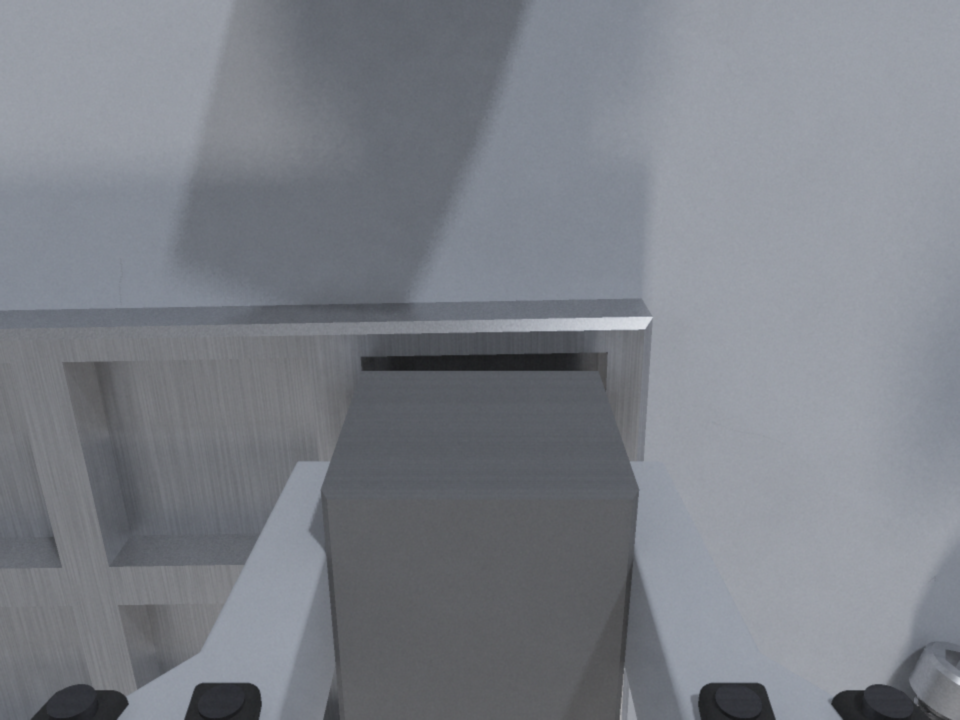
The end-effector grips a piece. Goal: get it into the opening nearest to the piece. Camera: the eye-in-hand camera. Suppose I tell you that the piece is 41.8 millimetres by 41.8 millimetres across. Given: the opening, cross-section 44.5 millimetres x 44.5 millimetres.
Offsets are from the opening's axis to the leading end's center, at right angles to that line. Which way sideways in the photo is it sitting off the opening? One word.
left
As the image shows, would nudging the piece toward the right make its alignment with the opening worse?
No
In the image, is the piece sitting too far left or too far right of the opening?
Left
